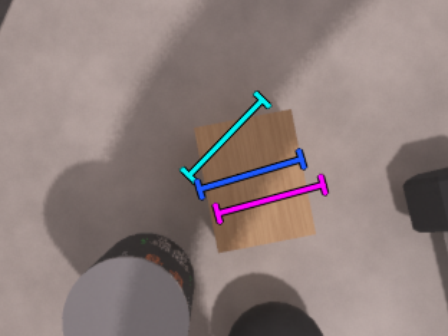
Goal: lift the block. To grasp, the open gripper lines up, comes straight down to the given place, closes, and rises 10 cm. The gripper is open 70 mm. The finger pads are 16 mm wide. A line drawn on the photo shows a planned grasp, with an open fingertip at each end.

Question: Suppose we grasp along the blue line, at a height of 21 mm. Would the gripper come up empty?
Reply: No.
